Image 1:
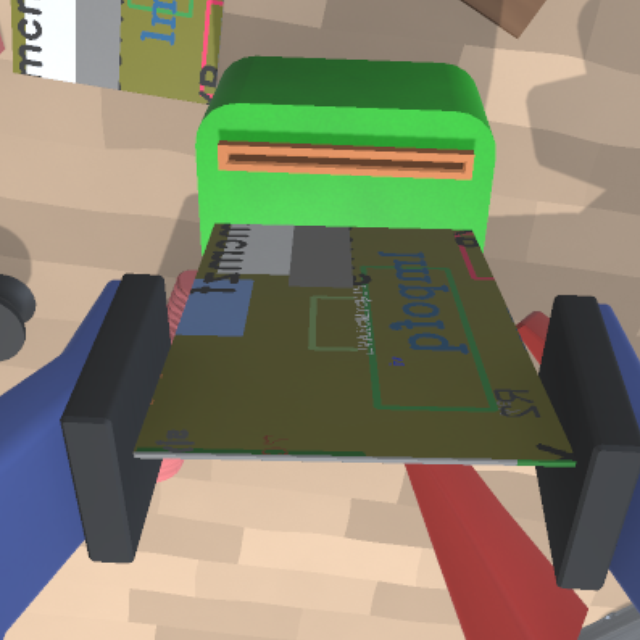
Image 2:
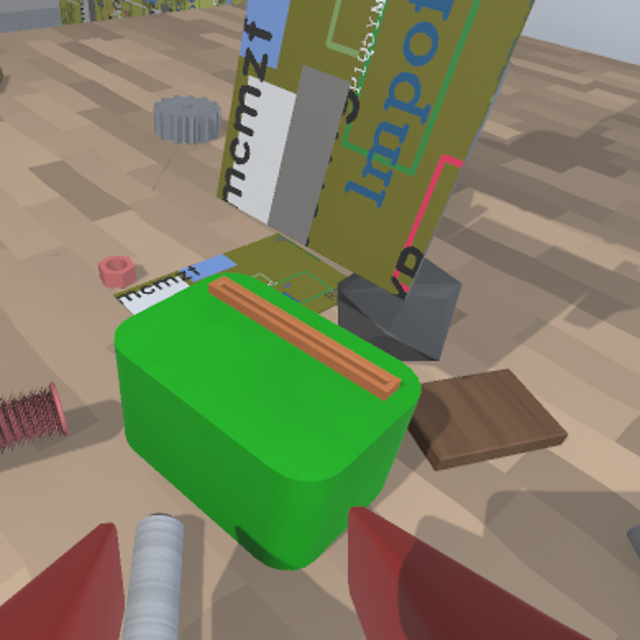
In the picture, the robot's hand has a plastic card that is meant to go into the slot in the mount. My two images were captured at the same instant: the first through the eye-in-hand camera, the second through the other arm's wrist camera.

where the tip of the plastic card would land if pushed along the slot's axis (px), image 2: (288, 334)
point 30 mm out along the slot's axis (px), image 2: (314, 221)

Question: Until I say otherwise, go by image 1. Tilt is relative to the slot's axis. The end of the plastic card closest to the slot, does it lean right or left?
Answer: It leans left.
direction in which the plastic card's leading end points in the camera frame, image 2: [-0.17, 0.75, 0.64]

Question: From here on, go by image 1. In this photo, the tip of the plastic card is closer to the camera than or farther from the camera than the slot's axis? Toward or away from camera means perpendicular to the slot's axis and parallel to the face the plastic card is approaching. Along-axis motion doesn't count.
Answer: farther

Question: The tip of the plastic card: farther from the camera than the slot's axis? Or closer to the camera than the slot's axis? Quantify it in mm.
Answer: farther, 3.8 mm
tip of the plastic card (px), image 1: (343, 228)
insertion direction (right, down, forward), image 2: [-0.05, 0.71, 0.70]
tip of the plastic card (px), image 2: (302, 243)
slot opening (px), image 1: (345, 162)
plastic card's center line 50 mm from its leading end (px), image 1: (349, 331)
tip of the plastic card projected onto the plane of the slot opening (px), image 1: (346, 177)
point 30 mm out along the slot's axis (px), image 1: (342, 220)
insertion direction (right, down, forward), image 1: [0.03, -0.53, 0.85]
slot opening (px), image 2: (296, 327)

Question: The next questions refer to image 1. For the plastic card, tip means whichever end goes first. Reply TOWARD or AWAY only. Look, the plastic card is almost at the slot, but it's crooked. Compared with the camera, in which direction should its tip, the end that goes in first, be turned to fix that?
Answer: TOWARD
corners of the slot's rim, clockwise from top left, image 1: (230, 154), (460, 163), (460, 170), (230, 161)
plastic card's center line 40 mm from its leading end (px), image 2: (359, 37)

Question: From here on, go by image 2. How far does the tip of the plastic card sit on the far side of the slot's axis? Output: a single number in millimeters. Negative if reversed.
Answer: -3.4

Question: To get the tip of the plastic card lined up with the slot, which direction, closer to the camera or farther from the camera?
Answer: farther
